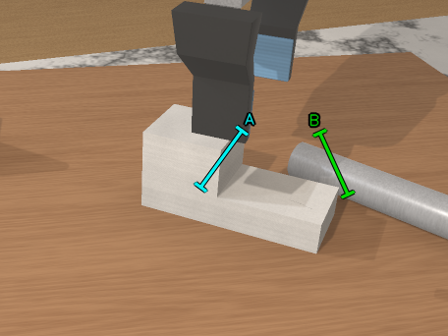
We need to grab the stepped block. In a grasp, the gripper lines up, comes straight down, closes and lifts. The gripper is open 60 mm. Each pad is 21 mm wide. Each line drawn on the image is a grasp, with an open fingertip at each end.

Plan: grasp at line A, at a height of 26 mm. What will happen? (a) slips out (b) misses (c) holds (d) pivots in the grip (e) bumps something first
c
